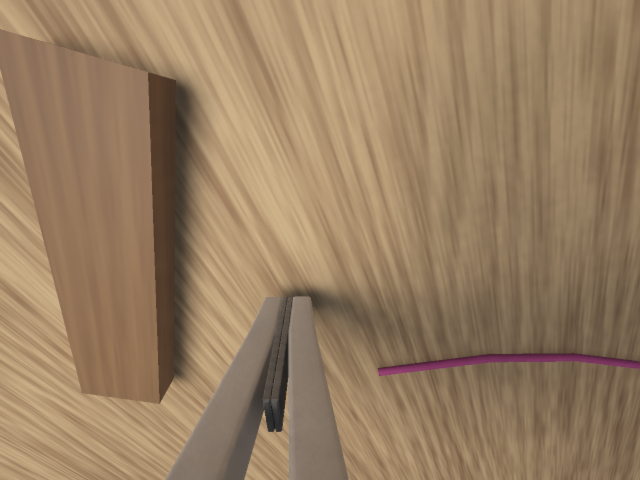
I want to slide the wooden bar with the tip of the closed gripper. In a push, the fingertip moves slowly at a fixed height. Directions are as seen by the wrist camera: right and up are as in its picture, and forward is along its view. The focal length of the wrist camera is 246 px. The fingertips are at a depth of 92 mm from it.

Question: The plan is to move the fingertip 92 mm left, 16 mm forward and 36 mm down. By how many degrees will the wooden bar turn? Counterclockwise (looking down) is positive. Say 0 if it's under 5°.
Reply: -28

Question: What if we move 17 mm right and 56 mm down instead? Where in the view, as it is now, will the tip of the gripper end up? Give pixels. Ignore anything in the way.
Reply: (335, 460)
